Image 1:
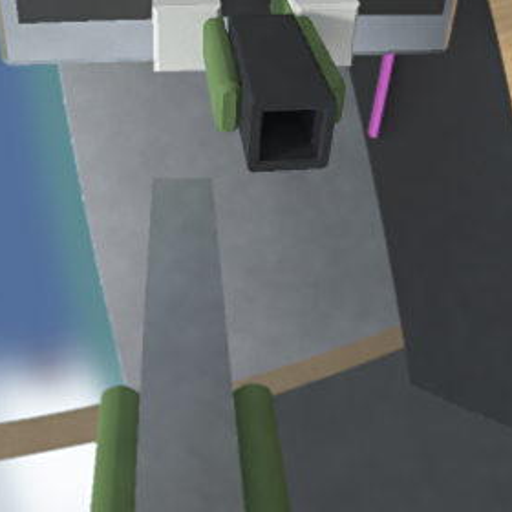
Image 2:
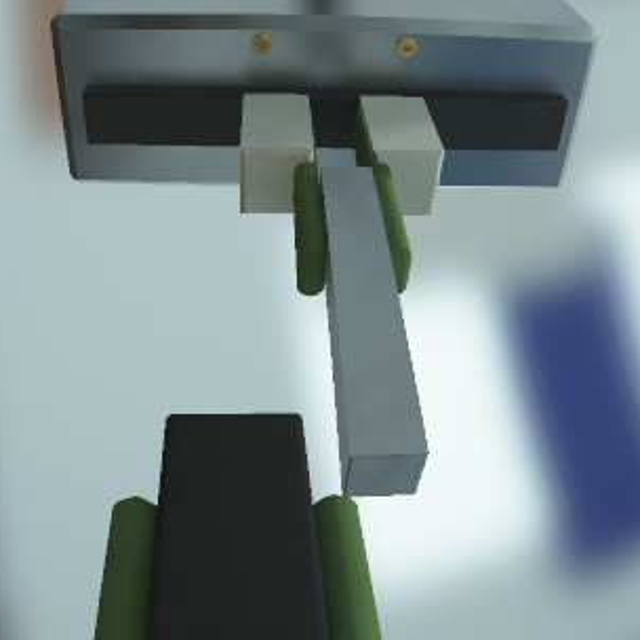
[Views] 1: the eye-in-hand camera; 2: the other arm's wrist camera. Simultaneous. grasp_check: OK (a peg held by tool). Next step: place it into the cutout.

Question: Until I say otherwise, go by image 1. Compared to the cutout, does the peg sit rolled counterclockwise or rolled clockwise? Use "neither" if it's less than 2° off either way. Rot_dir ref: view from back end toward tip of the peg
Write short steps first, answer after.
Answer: Across its tip, its midline runs from (153, 202) to (211, 201)
Matched to the cutout, that would run from (153, 202) to (211, 201)
So it's rolled about 0°
Final answer: neither
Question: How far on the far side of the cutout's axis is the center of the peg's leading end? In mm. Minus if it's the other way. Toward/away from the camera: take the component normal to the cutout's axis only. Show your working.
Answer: Image 1: tip at (182, 202), cutout at (291, 137)
Image 2: tip at (384, 477), cutout at (234, 459)
Let g be the gap along the axis, d the offset away from image 1's camera, and s the offset to the right in image 1
s ≈ -20.8 mm
In image 1 it looks 4.7 mm out along the axis: 0.62 g + 0.77 d + 0.12 s = 4.7
In image 2 it looks -3.2 mm out along the axis: 0.73 g - 0.67 d + 0.13 s = -3.2
Solving: g = 4.5 mm, d = 5.7 mm
Final answer: +5.7
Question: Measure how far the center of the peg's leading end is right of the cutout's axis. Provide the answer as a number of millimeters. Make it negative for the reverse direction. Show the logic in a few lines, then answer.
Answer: Tip at (182, 202), cutout at (291, 137)
Gap along the axis ≈ 4.6 mm
Pushed straight in, it lands at (181, 185)
Its miss has a component of 118.1 px left
Scale that way ≈ 5.69 px/mm
Offset = 118.1 / 5.69 = 20.8 mm
Final answer: -20.8
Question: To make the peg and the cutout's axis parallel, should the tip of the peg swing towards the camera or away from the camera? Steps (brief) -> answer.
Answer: If it were straight, the peg would be seen about 42° from end-on
It's seen about 33° from end-on
Its back end leans 42 - 33 = 9° towards the camera, so its tip points away from the camera
Final answer: Towards
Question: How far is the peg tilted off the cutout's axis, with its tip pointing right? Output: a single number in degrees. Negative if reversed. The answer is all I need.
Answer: +1
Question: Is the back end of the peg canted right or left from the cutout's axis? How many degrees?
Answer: Left, 1°
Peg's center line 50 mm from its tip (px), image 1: (187, 444)
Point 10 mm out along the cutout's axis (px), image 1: (304, 173)
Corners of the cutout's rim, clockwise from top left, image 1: (263, 113), (325, 110), (317, 159), (259, 163)
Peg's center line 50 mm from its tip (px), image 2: (352, 240)
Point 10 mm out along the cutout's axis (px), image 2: (234, 401)
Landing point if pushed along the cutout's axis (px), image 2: (390, 504)
